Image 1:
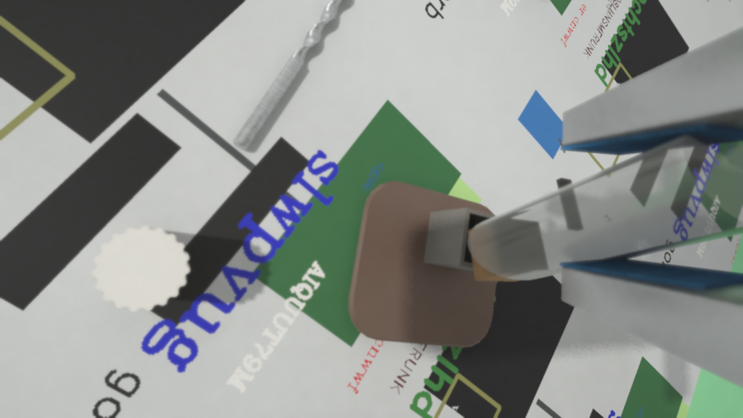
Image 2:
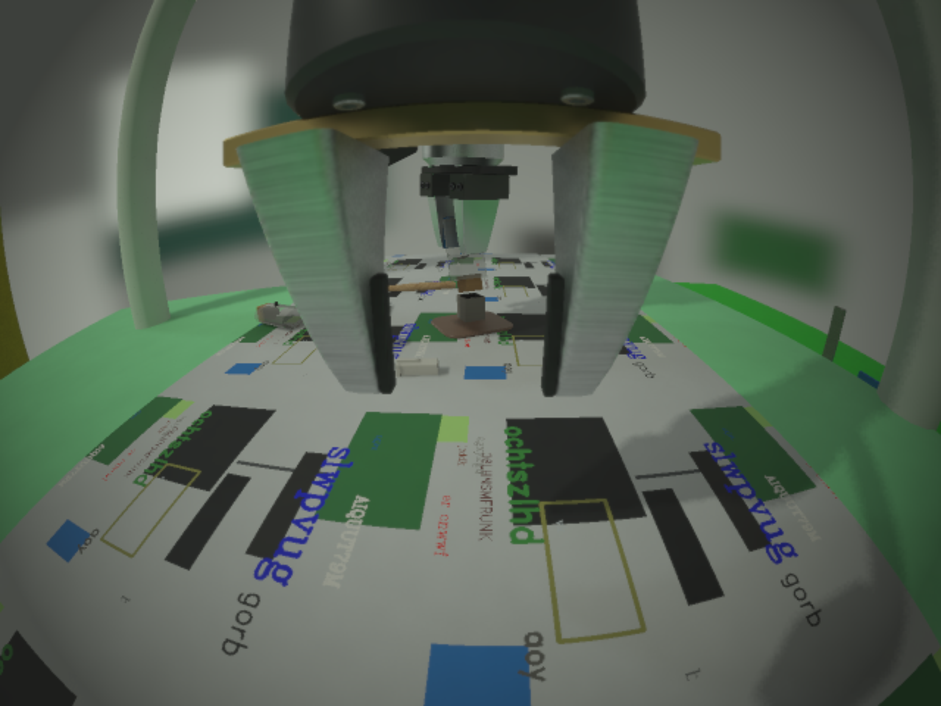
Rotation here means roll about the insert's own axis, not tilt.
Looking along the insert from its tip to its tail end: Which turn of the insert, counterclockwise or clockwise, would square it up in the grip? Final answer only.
Clockwise
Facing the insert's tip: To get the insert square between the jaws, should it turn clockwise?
Yes
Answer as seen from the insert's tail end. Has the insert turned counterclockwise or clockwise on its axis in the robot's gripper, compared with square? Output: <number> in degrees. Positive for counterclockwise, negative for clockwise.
-6
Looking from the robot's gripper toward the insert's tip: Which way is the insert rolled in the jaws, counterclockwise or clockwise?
Clockwise
